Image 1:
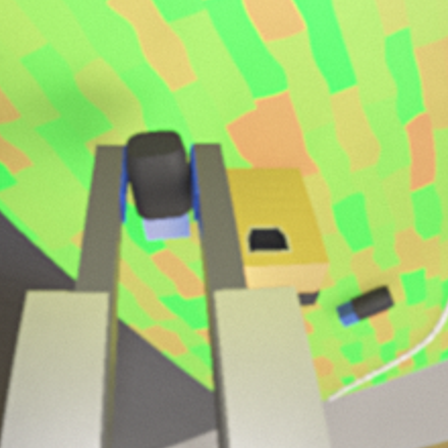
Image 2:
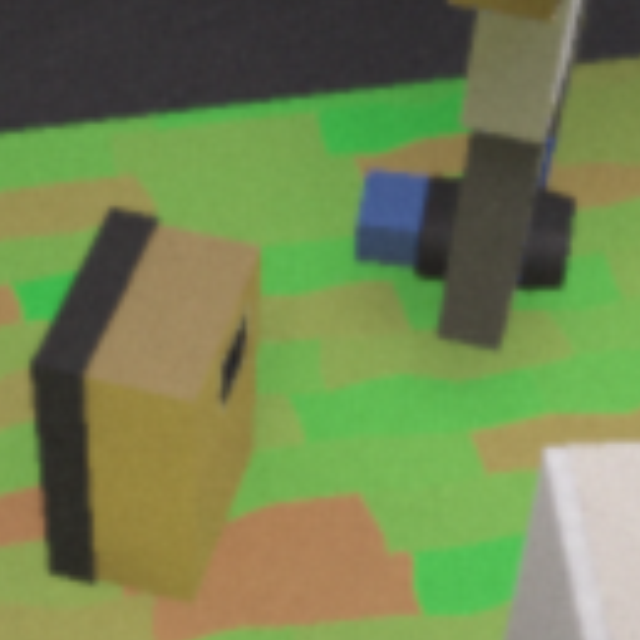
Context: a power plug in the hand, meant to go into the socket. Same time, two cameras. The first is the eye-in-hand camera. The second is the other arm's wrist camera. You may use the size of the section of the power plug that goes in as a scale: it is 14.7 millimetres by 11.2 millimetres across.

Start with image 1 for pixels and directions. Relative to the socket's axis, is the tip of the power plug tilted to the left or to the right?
right
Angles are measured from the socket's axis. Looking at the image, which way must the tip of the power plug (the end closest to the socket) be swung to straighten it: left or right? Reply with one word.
left
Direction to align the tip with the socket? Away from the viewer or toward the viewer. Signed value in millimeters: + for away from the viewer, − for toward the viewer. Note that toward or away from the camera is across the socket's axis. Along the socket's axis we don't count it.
10.4
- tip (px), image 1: [168, 226]
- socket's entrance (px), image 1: [267, 239]
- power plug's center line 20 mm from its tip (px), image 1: [161, 185]
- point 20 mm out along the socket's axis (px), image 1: [275, 202]
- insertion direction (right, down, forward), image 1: [0.01, 0.77, 0.64]
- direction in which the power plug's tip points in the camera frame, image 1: [0.12, 0.75, 0.65]
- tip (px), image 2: [359, 219]
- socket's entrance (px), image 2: [233, 362]
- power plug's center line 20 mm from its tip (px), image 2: [471, 232]
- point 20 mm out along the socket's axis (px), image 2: [346, 387]
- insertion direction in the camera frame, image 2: [-0.94, -0.24, 0.23]
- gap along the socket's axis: 12.4 mm
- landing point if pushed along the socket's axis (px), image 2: [293, 205]
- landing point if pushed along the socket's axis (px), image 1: [168, 249]
